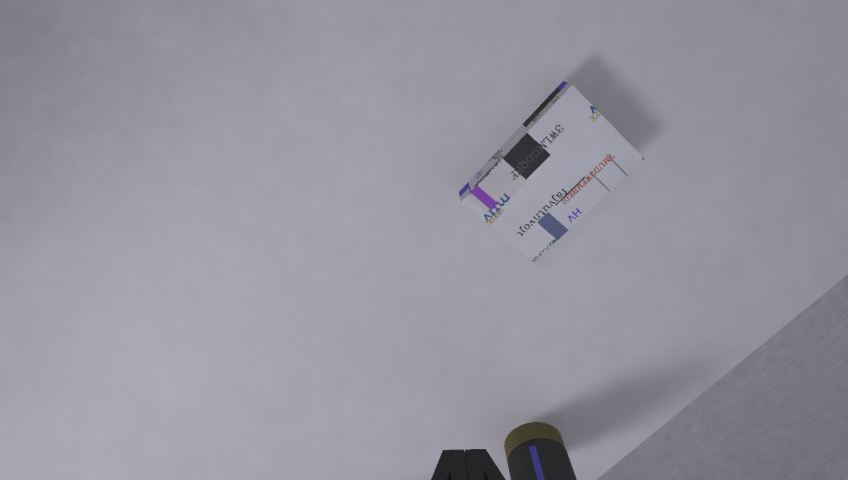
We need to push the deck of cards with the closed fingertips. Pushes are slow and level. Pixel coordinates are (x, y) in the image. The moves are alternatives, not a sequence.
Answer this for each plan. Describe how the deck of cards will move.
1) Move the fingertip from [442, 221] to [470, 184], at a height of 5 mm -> It slides, and turns clockwise by about 15° (seen from above).
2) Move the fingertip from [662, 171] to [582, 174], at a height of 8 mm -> It slides, and turns counterclockwise by about 20° (seen from above).
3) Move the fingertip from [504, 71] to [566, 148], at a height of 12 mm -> It slides, and turns clockwise by about 30° (seen from above).
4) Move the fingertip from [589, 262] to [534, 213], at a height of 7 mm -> It slides, and turns clockwise by about 25° (seen from above).
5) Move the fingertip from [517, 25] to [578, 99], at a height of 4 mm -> It slides, and turns clockwise by about 25° (seen from above).
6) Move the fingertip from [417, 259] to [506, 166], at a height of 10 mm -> It slides, and turns clockwise by about 25° (seen from above).
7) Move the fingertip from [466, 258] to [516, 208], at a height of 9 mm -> It slides along with almost no turn.
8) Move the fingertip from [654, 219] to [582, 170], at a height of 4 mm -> It slides, and turns counterclockwise by about 20° (seen from above).
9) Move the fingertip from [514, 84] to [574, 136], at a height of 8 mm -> It slides, and turns clockwise by about 35° (seen from above).
